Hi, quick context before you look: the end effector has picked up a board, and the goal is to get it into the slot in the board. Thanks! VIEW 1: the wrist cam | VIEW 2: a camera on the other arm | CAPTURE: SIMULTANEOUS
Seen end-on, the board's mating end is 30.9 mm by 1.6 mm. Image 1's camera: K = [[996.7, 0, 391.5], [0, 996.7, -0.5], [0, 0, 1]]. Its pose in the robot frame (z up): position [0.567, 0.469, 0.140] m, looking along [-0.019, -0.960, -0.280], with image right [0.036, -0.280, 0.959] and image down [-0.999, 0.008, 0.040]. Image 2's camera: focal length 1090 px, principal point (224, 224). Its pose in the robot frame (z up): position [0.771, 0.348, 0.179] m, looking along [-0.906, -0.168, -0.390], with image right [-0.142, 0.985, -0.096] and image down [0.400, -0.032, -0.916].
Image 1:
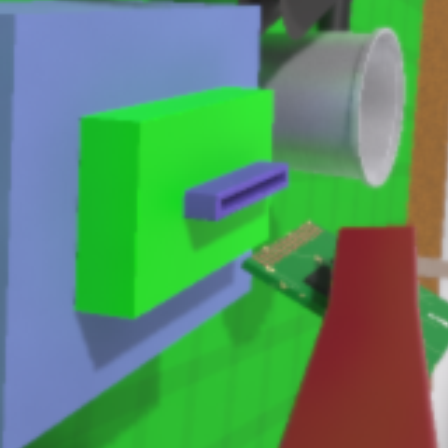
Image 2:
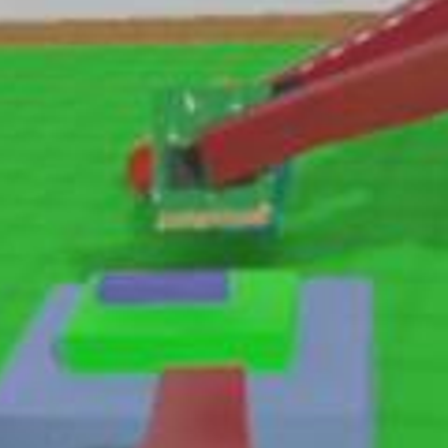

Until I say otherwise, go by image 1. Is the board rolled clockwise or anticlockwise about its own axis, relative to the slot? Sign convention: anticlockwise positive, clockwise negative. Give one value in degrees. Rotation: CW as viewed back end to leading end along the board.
0

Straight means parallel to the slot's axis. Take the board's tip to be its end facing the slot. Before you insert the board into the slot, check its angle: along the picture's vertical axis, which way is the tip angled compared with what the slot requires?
Up

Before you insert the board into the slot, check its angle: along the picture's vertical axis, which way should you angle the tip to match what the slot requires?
Down

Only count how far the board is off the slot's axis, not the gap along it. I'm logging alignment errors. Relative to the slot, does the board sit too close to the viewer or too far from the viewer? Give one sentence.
It sits too close to the viewer.

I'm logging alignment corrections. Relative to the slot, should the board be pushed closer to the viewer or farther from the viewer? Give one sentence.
It should be pushed farther from the viewer.

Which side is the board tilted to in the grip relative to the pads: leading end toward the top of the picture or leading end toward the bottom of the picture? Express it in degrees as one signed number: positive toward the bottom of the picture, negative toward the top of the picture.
-23

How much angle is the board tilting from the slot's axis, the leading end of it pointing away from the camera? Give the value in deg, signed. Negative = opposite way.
-6

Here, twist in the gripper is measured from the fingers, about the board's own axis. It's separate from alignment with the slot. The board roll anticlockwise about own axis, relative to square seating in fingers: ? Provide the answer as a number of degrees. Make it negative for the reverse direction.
-16
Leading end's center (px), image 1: (277, 241)
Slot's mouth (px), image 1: (256, 190)
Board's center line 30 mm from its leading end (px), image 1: (418, 326)
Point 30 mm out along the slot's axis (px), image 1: (400, 204)
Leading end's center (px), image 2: (214, 227)
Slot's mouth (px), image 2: (161, 276)
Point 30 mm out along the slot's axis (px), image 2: (146, 167)
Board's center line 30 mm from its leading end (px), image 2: (211, 110)
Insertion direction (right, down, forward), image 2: [0.10, 0.92, 0.39]
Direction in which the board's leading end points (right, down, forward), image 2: [0.03, 1.00, -0.01]
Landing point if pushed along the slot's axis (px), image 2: (218, 265)
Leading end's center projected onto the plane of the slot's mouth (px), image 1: (224, 235)
